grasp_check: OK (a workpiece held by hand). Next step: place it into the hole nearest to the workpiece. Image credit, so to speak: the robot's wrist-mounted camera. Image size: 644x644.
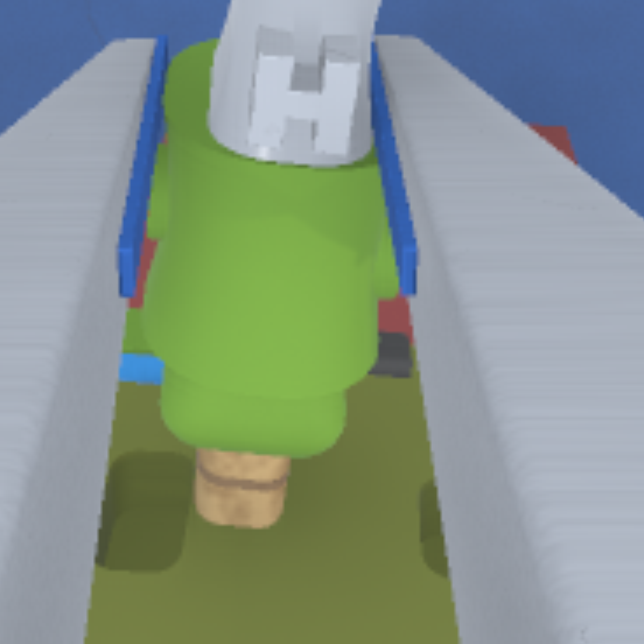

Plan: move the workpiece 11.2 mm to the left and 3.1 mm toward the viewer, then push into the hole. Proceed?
No. Tilt the workpiece's tail end 7° to the left, pivoting on its tip. Turn it 4° clockwise, as seen from its tail end. Then make that move, and guide it straight in.
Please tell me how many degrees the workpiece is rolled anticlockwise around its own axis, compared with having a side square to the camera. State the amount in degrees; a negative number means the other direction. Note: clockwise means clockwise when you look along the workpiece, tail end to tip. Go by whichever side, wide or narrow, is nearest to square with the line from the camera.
5
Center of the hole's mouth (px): (144, 507)
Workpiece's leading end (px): (238, 469)
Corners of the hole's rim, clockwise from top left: (114, 448), (198, 453), (178, 574), (84, 568)
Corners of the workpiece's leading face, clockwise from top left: (201, 414), (278, 422), (280, 530), (194, 521)
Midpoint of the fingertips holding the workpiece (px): (265, 51)
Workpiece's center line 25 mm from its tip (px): (262, 292)
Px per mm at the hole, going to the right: 8.6
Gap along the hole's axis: 1.9 mm
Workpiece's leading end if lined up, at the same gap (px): (143, 495)
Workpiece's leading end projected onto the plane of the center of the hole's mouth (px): (238, 482)
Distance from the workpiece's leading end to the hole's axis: 11.6 mm
